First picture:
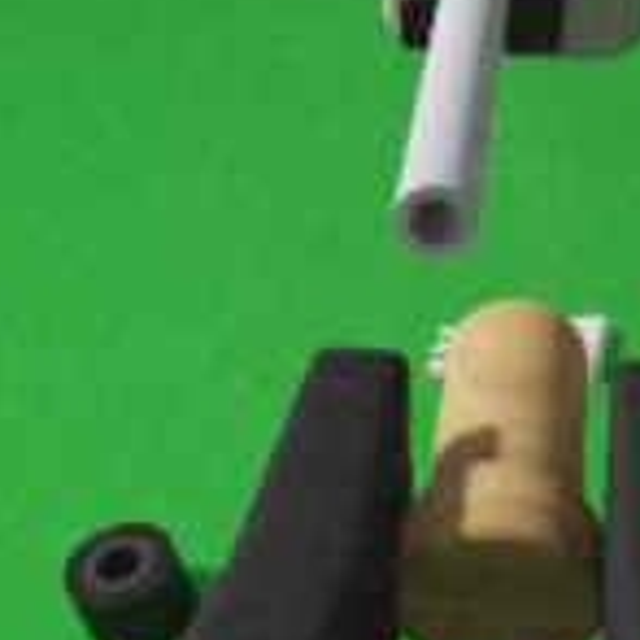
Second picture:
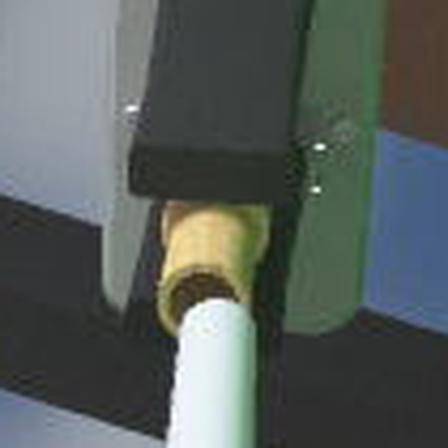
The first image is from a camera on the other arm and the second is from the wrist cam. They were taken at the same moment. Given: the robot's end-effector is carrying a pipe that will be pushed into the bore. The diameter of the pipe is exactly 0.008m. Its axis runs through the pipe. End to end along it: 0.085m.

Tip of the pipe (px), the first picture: (435,222)
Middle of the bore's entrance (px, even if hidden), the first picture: (519,358)
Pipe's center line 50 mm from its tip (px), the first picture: (472,16)
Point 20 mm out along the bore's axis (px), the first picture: (530,231)
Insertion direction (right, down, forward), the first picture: [-0.05, 0.40, -0.92]
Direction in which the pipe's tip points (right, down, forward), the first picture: [-0.05, 0.37, -0.93]
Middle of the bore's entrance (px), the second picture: (203,304)
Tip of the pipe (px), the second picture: (218,333)
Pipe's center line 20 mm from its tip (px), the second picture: (211,424)
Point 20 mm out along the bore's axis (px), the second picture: (191,381)
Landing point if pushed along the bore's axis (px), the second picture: (231,237)
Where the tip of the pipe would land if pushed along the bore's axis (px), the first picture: (407,384)
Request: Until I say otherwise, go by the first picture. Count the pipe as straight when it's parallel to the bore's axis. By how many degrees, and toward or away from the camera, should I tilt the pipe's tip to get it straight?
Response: 2 degrees, away from the camera.
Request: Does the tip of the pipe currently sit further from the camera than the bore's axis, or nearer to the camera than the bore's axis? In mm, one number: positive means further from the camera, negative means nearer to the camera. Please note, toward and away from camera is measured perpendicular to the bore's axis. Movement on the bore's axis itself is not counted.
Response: 4.0
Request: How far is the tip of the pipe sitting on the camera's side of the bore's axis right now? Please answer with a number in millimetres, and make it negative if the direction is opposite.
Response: -4.0
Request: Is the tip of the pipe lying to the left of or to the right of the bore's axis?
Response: Left
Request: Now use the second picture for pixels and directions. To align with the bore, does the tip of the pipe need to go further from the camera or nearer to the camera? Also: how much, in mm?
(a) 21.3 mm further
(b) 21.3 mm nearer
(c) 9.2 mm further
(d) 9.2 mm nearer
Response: c
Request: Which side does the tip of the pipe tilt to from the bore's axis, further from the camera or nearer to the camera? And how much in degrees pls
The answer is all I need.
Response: 0°
